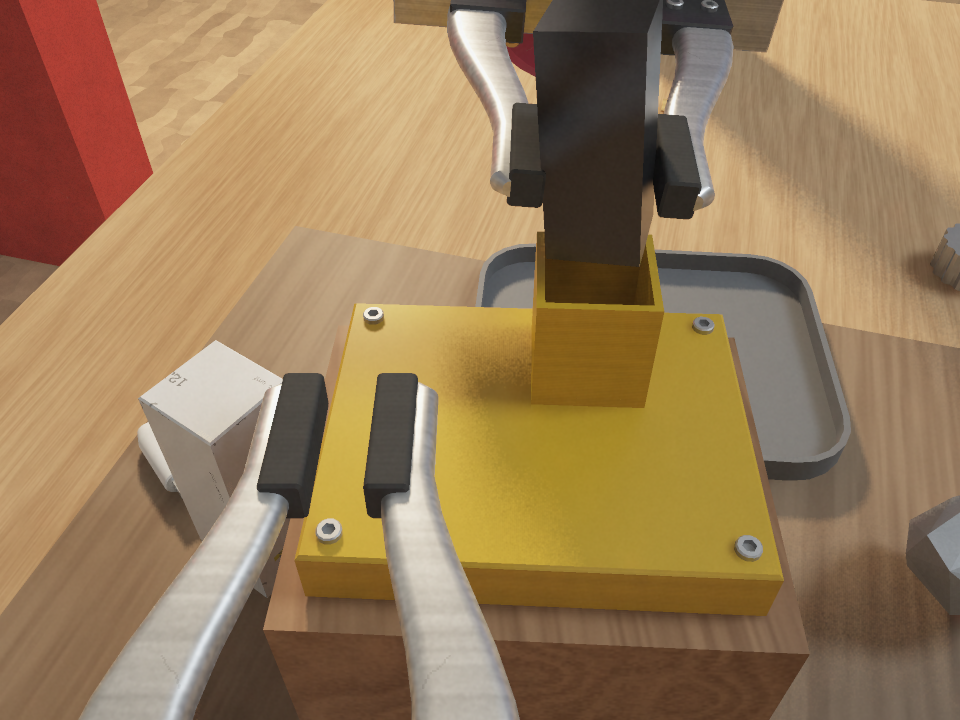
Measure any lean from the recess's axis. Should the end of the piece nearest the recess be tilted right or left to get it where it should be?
left
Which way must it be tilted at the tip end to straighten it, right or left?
left
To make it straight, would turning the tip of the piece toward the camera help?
No
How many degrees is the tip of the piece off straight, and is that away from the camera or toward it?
2°, toward the camera
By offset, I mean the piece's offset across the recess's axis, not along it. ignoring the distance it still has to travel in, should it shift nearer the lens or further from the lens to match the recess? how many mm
nearer the lens, 3 mm
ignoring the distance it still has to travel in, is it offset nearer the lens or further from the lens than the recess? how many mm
further from the lens, 3 mm
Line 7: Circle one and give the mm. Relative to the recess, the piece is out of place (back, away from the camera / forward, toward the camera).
Back, away from the camera, 3 mm
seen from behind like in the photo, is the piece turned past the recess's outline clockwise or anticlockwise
clockwise
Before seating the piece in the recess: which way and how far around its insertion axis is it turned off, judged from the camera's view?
clockwise 14°
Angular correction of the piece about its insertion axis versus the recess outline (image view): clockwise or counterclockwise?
counterclockwise
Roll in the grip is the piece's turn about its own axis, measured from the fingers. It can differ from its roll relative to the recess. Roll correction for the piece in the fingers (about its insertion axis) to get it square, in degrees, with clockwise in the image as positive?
-14°
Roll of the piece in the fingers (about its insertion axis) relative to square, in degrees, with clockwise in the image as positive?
14°
